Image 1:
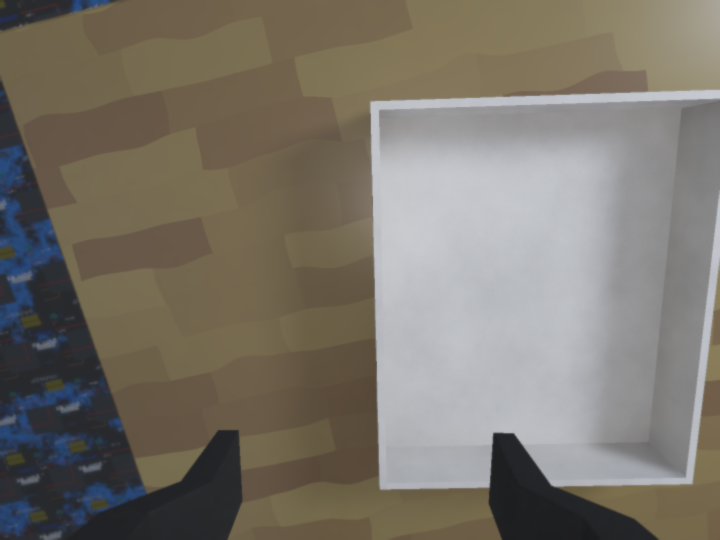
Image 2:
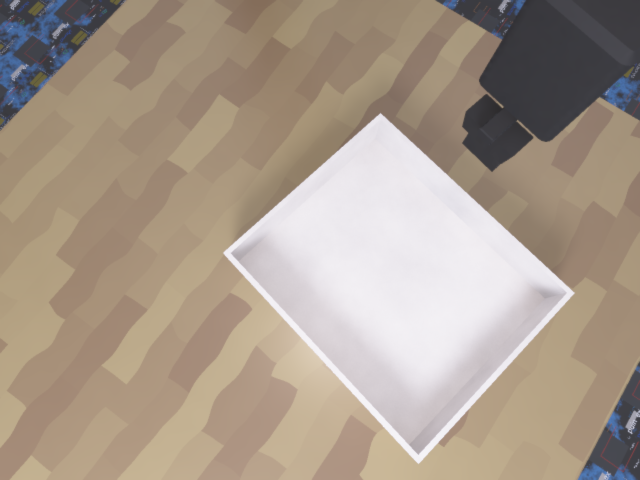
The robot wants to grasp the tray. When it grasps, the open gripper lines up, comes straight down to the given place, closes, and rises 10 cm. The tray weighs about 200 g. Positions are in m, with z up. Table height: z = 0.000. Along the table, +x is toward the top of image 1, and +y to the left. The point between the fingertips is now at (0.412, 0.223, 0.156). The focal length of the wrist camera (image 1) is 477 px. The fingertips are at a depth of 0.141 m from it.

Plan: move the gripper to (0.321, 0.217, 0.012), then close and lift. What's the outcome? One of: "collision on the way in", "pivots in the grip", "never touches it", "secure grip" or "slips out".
collision on the way in
